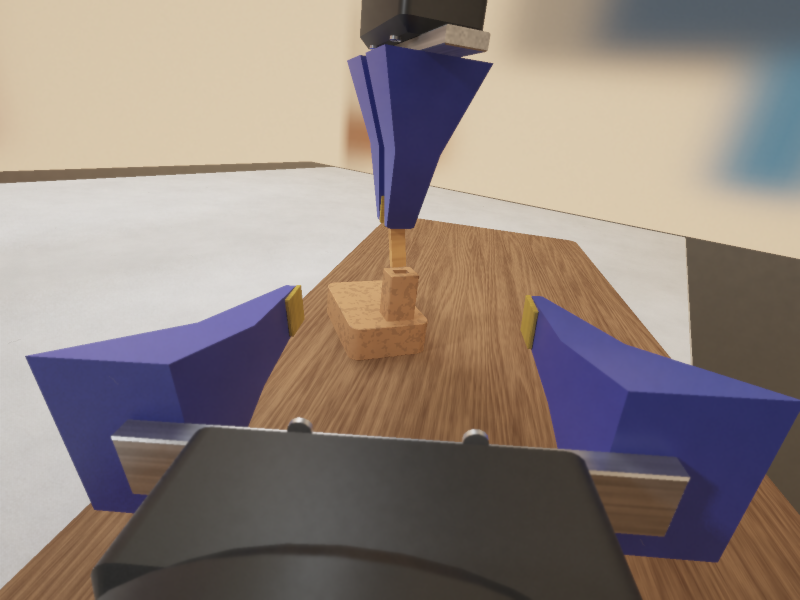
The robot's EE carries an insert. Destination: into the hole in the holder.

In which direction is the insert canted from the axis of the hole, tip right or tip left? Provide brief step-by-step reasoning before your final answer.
Tip at [398, 266]
10 mm back along its center line: [397, 248]
If it were straight, that would be at [399, 249]
The difference has a component of 2.6 px left
At about 1.81 px/mm, that's 2.6 / 1.81 = 1.4 mm
Its top leans asin(1.4 / 10) = 8° that way, so its tip points right
So: Right
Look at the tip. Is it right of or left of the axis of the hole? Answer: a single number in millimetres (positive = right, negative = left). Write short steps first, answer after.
Tip at [398, 266], hole at [401, 271]
Gap along the axis ≈ 6.9 mm
Pushed straight in, it lands at [396, 277]
Its miss has a component of 3.7 px left
Scale that way ≈ 1.73 px/mm
Offset = 3.7 / 1.73 = 2.1 mm
So: -2.1
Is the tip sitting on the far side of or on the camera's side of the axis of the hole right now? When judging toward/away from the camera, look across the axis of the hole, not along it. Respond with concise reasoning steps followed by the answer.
Tip at [398, 266], hole at [401, 271]
Gap along the axis ≈ 6.9 mm
Pushed straight in, it lands at [396, 277]
Its miss has a component of 6.8 px towards the camera
Scale that way ≈ 0.61 px/mm
Offset = 6.8 / 0.61 = 11.1 mm
So: Camera's side
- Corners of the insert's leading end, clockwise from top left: [390, 266], [403, 264], [406, 266], [392, 267]
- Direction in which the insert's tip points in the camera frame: [0.04, 0.96, 0.28]
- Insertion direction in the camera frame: [-0.10, 0.91, 0.40]
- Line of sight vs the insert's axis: 78 deg
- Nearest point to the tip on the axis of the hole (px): [402, 260]
